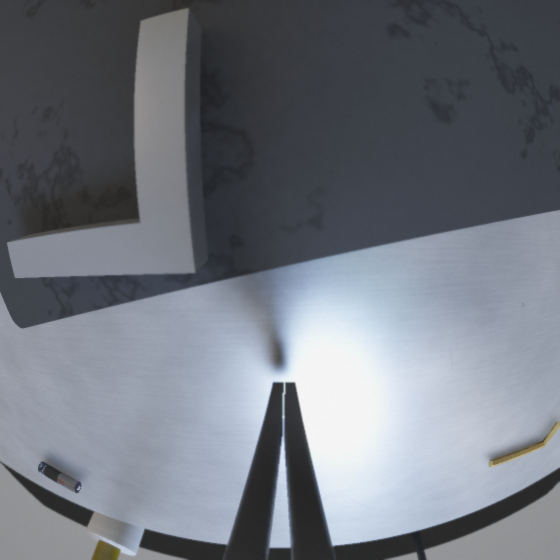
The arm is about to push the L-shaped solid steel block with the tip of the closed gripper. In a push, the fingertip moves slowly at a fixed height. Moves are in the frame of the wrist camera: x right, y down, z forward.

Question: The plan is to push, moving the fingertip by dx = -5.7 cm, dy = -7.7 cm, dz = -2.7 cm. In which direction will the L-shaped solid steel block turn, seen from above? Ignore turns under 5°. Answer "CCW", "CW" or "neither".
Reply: CCW
